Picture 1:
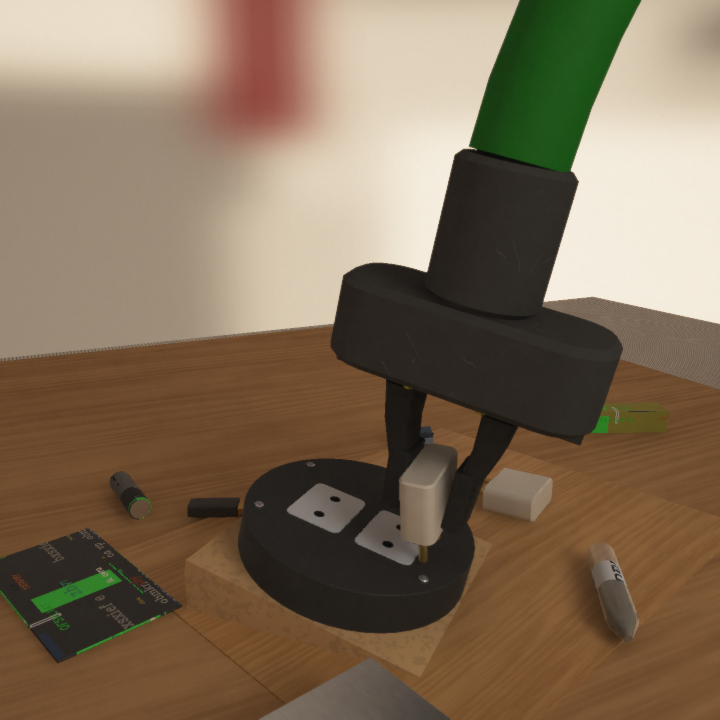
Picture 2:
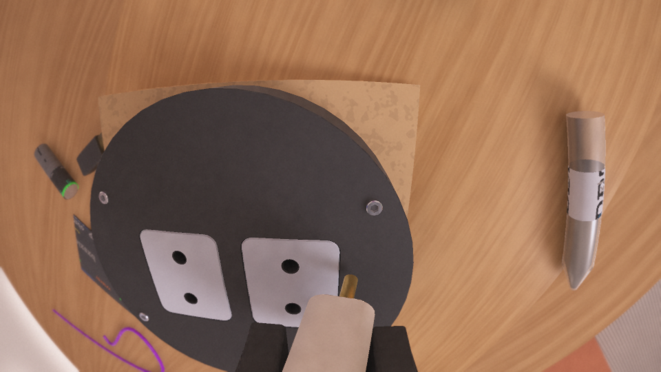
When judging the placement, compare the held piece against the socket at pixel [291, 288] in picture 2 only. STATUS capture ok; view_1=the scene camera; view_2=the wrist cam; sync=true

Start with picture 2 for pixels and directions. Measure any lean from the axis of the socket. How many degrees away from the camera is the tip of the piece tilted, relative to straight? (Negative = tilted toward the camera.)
-8°
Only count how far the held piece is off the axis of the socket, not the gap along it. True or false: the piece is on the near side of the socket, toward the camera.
False
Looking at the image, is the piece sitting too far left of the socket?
No
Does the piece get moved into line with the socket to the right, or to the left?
left
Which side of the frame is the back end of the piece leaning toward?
Left
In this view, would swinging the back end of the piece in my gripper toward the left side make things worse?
Yes
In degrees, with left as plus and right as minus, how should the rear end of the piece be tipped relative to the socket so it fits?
-11°
